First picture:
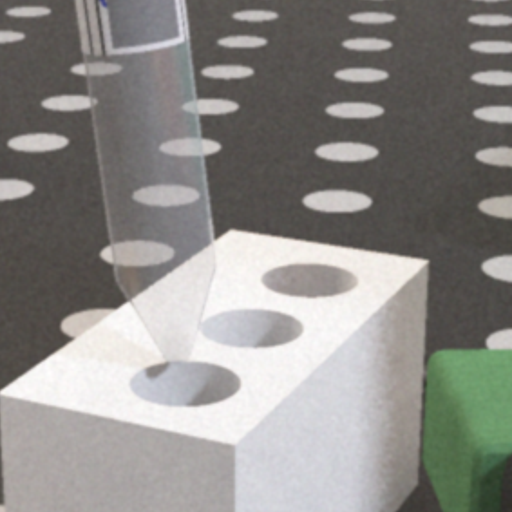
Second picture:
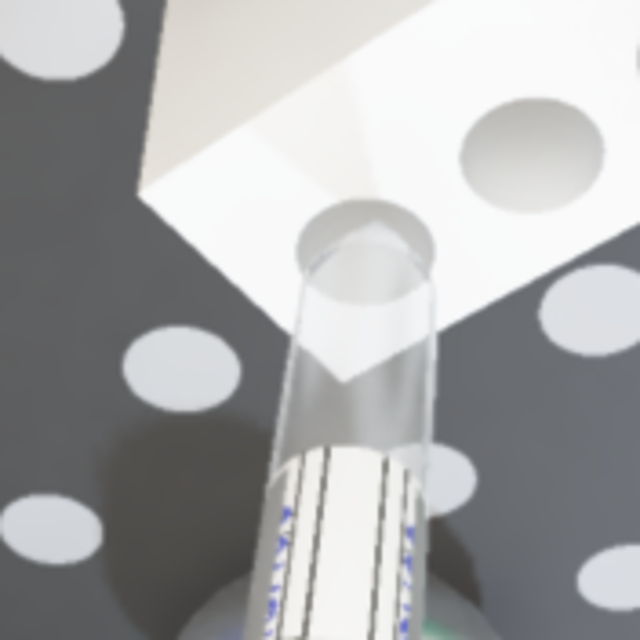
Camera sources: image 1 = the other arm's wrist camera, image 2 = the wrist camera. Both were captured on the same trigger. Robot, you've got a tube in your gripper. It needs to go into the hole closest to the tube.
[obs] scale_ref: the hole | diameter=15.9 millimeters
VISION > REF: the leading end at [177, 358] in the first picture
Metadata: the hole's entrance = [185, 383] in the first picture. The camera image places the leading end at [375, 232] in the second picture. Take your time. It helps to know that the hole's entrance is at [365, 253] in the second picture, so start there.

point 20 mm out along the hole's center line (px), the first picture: [183, 248]
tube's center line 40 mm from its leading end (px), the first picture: [140, 80]
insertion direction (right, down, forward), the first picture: [0.02, 0.93, 0.38]
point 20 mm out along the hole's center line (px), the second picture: [367, 377]
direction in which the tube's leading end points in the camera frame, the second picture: [0.10, -0.69, 0.72]
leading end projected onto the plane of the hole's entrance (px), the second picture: [374, 222]
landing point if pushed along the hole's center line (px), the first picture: [178, 370]

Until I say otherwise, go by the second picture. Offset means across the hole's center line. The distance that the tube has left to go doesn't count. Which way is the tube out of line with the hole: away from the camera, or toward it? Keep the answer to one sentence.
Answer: It is out of line toward the camera.

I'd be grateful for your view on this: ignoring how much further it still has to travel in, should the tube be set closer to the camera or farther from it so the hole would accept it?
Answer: farther

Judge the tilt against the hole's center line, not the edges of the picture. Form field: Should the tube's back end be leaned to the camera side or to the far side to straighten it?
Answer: The back end should be leaned 7° to the far side.

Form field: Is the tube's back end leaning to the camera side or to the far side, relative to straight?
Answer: The back end leans 7° to the camera side.

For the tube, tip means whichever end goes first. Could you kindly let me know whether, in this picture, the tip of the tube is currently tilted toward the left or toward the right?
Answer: The tip is tilted toward the right.

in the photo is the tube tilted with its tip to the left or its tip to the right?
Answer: right

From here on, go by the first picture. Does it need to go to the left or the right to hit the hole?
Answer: right

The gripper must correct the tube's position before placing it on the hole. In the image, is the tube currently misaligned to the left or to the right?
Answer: To the left

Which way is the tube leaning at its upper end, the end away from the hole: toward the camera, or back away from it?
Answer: Back away from it

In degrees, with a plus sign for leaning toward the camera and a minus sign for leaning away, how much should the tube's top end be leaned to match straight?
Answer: +4°
